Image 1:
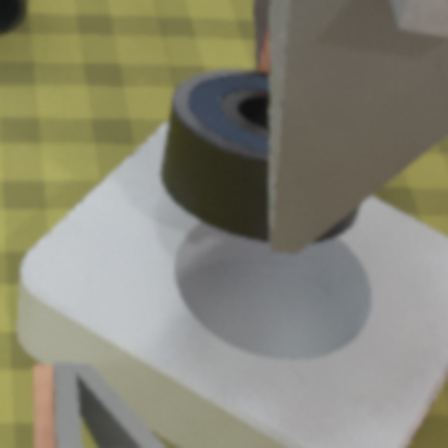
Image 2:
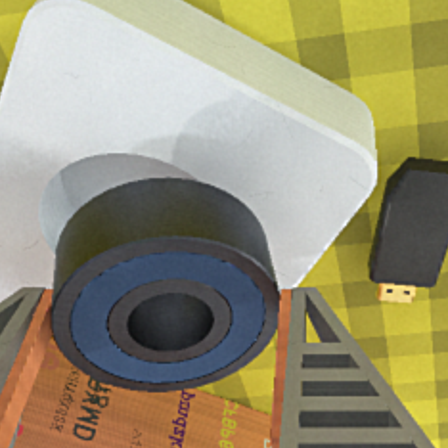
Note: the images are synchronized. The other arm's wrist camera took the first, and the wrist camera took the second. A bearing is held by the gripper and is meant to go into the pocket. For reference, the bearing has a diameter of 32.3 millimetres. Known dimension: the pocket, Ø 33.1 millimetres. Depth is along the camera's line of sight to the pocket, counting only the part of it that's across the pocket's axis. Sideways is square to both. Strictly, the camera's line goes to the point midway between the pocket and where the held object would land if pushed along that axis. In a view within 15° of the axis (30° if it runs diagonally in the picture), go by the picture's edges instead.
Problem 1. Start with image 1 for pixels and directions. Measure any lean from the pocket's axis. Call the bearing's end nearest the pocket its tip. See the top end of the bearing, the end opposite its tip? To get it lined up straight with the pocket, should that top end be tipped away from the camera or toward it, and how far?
Toward the camera, 12.7 degrees.

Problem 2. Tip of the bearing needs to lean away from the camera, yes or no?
Yes

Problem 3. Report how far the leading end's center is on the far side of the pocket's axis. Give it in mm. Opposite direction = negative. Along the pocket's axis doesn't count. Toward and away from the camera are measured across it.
6.5

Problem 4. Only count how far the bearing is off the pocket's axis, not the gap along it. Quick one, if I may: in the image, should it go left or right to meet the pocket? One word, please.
right
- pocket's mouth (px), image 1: [274, 279]
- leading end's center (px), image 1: [260, 187]
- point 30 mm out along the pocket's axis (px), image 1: [317, 139]
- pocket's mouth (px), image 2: [137, 233]
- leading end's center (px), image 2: [165, 262]
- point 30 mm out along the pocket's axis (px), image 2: [95, 369]
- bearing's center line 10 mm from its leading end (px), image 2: [169, 307]
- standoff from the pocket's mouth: 12.4 mm
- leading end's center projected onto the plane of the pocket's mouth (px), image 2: [178, 212]
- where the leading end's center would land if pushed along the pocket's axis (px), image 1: [245, 241]

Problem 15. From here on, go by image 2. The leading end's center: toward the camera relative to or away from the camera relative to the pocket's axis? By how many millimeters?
toward, 7.1 mm

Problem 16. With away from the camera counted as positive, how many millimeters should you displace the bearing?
7.1 mm
